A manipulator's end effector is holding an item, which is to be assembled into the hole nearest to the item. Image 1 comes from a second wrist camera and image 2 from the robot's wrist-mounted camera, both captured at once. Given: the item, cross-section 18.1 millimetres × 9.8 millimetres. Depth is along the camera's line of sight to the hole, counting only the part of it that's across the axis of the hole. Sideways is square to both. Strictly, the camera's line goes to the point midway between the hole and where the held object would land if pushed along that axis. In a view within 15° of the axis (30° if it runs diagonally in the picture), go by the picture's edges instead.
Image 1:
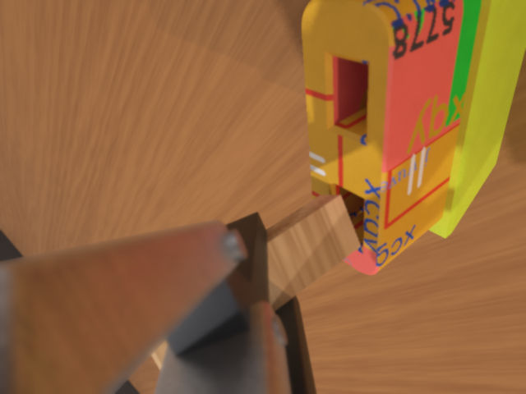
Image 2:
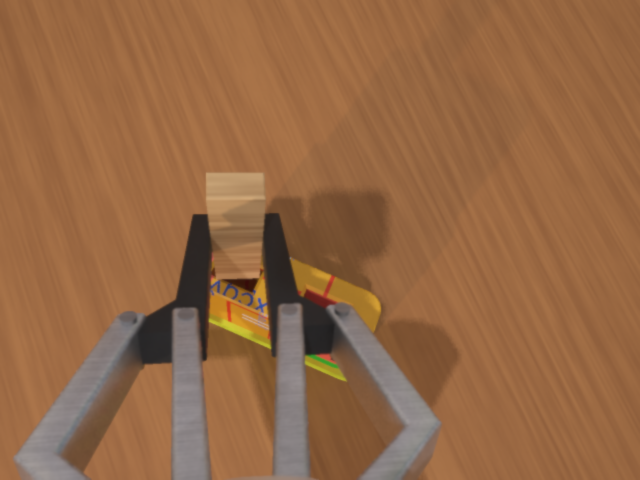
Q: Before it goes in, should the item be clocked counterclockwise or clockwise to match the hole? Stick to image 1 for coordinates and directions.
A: clockwise
